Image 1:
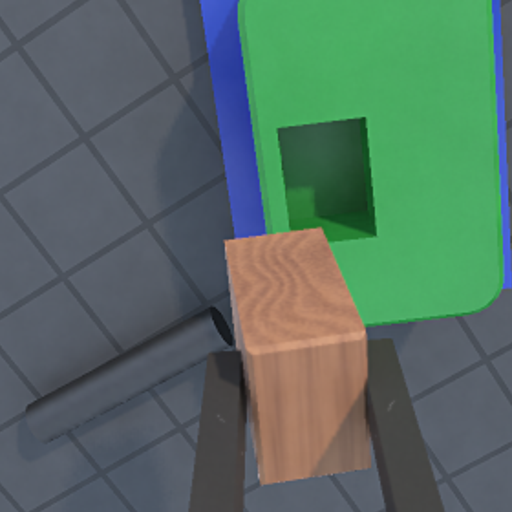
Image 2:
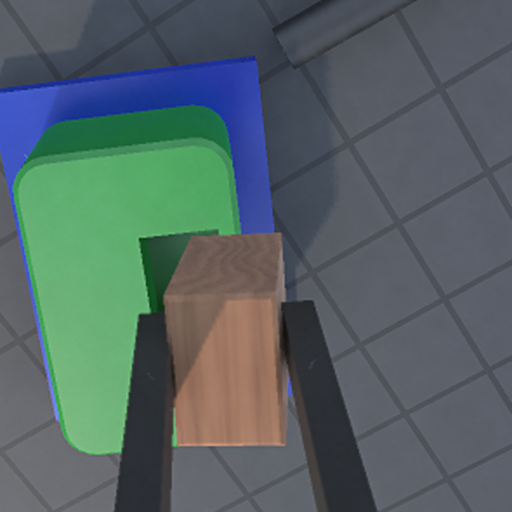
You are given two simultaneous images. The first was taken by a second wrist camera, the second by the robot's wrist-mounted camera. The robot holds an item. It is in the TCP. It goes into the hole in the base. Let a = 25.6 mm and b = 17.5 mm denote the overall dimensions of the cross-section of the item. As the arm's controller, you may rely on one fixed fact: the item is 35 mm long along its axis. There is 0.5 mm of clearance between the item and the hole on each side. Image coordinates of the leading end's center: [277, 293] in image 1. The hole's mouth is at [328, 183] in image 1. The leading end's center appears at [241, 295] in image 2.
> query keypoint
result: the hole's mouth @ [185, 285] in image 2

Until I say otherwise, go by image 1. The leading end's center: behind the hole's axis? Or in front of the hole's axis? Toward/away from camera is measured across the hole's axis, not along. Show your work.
Image 1: leading end at [277, 293], hole at [328, 183]
Image 2: leading end at [241, 295], hole at [185, 285]
Let g be the gap along the axis, d the offset away from image 1's camera, and s the offset to the right in image 1
s ≈ -12.6 mm
In image 1 it looks 17.5 mm out along the axis: 0.3 g + 0.95 d + 0.11 s = 17.5
In image 2 it looks 1.9 mm out along the axis: 0.44 g - 0.89 d + 0.13 s = 1.9
Solving: g = 29.4 mm, d = 10.6 mm
Answer: Behind
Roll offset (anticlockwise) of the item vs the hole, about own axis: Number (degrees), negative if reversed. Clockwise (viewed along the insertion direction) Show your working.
Across its leading end, its midline runs from [235, 299] to [320, 287]
Matched to the hole, that would run from [235, 300] to [319, 286]
So it's rolled about 2° clockwise
Answer: -2
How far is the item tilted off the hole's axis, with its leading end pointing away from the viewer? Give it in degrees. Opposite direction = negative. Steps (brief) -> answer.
Leading end at [277, 293]
30 mm back along its center line: [306, 393]
If it were straight, that would be at [280, 375]
The difference has a component of 22.4 px away from the viewer
At about 5.79 px/mm, that's 22.4 / 5.79 = 3.9 mm
Its back end leans asin(3.9 / 30) = 7° that way, so its leading end points toward the viewer
Answer: -7
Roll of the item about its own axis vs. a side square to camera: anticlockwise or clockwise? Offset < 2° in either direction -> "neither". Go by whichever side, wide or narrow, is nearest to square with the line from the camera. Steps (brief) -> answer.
Across its leading end, its midline runs from [235, 299] to [320, 287]
Square to the camera, that would run from [236, 305] to [319, 281]
So it's rolled about 9° clockwise
Answer: Clockwise
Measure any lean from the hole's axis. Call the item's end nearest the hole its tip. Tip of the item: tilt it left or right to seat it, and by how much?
Right by 7°
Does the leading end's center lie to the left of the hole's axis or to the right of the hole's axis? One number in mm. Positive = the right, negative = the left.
-12.6
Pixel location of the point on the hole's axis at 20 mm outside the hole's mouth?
[335, 214]
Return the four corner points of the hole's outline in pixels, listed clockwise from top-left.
[276, 128], [366, 116], [377, 236], [291, 246]
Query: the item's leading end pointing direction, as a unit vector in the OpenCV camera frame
[-0.12, -0.42, 0.90]
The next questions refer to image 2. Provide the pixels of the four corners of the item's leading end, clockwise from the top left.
[196, 239], [277, 235], [285, 352], [205, 353]
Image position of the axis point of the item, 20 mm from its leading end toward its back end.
[232, 335]
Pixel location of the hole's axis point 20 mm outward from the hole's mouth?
[185, 327]
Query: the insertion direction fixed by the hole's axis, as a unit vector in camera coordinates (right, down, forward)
[0.01, -0.31, 0.95]
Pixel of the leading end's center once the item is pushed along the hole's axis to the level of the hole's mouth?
[233, 238]
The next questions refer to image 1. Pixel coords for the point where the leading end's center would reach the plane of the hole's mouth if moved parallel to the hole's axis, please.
[275, 236]
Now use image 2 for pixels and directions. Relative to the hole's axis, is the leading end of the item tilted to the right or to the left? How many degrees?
7° right
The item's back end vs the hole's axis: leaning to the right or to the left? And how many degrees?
7° left
